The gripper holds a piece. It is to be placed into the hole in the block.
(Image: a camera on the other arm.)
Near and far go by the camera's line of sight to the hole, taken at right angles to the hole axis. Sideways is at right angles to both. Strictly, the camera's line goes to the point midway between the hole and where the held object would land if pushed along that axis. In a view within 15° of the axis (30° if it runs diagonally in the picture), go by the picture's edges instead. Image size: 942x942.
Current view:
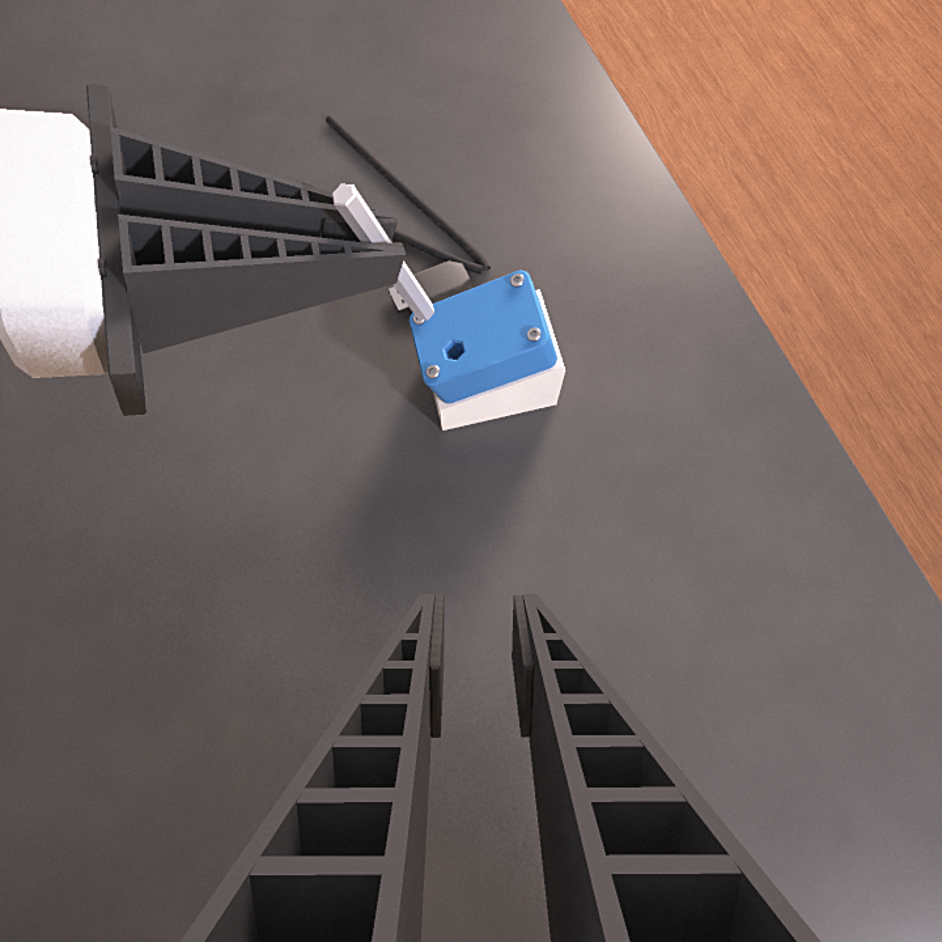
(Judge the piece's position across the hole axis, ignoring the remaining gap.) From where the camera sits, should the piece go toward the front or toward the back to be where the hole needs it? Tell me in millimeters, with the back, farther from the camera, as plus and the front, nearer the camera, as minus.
-4.6 mm
